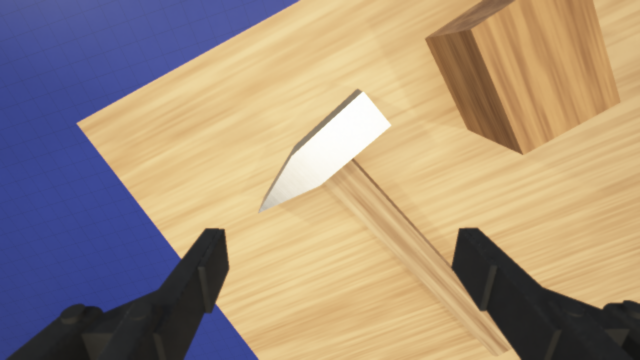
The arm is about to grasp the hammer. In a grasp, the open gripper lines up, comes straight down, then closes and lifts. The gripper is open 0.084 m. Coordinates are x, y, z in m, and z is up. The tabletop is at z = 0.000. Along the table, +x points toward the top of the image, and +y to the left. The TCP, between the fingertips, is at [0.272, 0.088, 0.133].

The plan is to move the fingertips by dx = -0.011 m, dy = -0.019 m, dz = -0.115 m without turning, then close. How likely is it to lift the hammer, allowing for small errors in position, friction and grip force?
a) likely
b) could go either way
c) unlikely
c

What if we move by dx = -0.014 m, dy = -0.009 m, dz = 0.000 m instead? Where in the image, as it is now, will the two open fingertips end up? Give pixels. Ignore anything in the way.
[254, 279] and [470, 278]

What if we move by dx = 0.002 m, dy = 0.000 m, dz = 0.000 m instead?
[226, 243] and [455, 242]

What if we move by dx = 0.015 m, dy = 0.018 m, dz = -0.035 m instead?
[204, 177] and [388, 177]

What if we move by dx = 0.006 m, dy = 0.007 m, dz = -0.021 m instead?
[223, 209] and [420, 208]
